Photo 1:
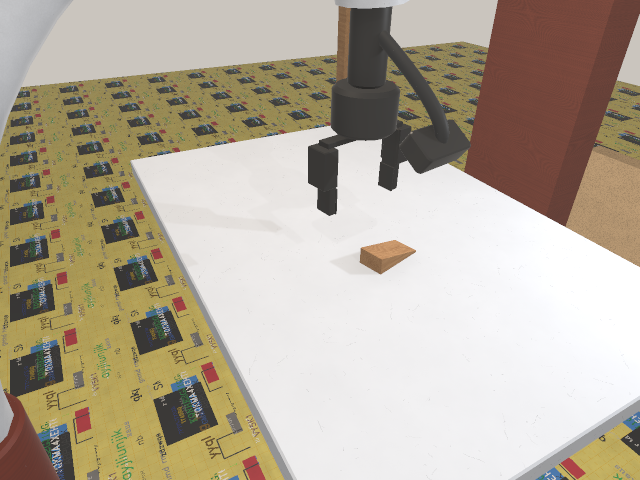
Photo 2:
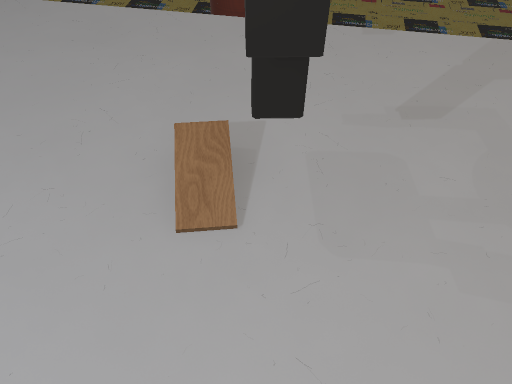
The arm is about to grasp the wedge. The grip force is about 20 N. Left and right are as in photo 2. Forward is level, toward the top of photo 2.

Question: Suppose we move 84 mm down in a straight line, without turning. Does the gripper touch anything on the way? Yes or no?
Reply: Yes
